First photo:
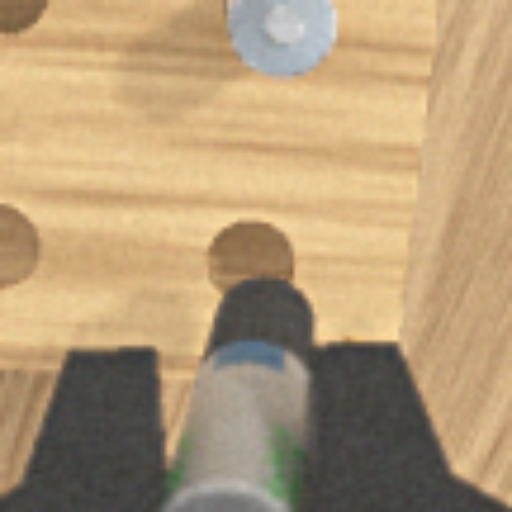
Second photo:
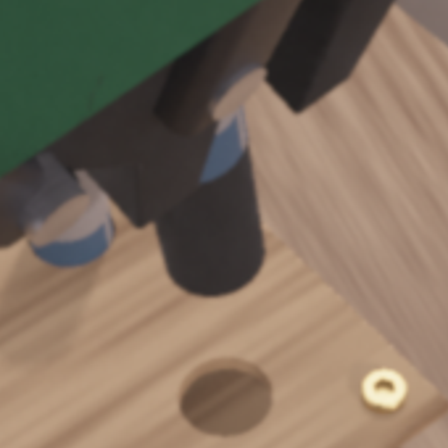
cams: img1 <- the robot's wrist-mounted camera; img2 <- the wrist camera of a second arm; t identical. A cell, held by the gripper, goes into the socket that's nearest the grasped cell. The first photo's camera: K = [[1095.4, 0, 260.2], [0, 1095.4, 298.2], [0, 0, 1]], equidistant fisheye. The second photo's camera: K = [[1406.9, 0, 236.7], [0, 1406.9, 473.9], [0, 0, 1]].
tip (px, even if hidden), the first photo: [265, 322]
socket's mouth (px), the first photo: [250, 262]
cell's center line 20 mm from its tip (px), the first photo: [251, 403]
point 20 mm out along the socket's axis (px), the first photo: [255, 319]
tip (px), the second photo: [215, 257]
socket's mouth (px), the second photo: [225, 396]
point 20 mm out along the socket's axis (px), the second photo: [216, 289]
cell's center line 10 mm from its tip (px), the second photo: [202, 196]
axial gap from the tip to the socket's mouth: 23.7 mm
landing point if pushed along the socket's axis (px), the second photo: [225, 386]
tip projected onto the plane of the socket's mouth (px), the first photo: [258, 255]

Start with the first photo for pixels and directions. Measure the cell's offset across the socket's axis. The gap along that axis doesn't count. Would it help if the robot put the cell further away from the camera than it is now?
Yes

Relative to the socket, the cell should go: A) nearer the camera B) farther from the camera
B

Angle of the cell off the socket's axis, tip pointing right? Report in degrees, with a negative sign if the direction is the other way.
5

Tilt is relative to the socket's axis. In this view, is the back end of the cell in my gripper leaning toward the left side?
Yes

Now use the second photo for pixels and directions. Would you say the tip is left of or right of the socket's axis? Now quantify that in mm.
right, 0.1 mm

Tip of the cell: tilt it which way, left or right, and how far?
4° to the left

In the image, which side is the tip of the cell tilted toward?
Right

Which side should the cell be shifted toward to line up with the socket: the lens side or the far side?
the lens side

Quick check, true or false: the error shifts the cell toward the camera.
False
